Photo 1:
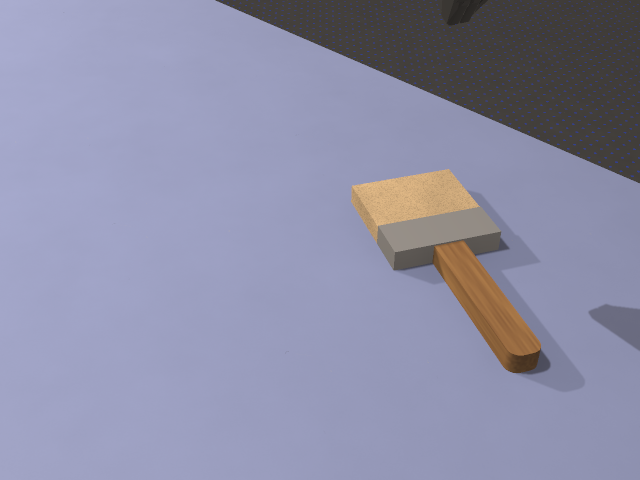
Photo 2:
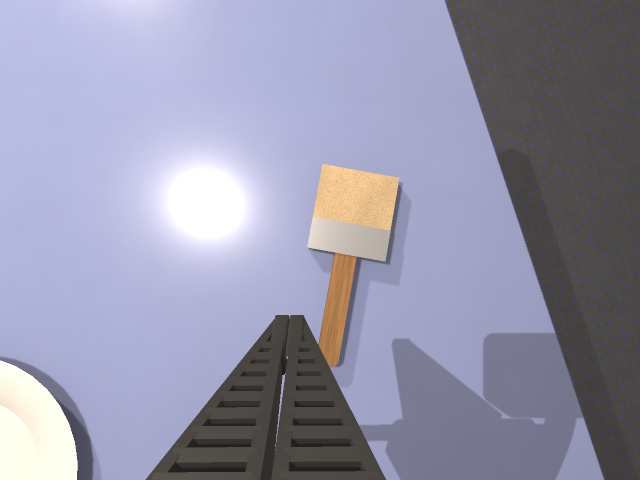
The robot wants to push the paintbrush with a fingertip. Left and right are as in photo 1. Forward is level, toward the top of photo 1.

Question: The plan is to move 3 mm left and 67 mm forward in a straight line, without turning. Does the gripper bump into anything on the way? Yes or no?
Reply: No
